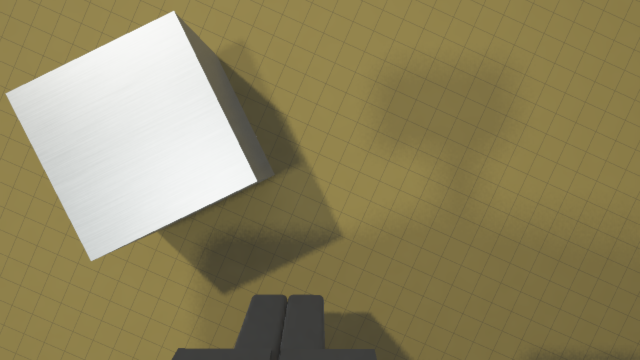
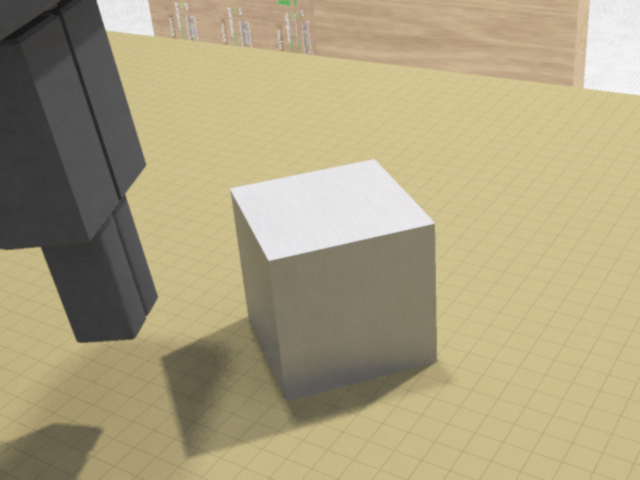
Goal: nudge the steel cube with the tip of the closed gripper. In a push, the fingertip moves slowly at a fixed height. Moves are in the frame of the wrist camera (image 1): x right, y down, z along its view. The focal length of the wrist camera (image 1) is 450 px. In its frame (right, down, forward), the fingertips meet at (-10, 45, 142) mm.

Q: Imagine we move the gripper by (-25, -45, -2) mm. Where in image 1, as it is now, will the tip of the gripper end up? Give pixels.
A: (207, 178)

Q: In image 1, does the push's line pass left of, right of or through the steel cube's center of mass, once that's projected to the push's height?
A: Right of it

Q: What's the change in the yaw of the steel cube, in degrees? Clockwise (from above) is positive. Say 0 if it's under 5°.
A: -7
